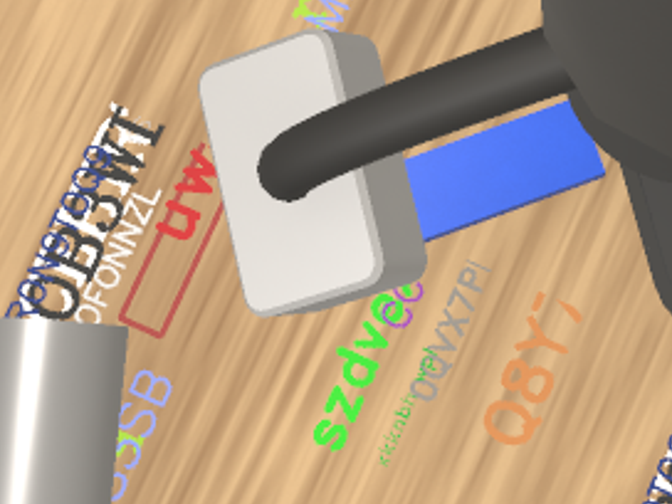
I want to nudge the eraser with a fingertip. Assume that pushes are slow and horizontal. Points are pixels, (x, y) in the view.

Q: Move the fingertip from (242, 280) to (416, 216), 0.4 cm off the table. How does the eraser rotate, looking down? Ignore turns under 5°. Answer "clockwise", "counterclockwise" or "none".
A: none
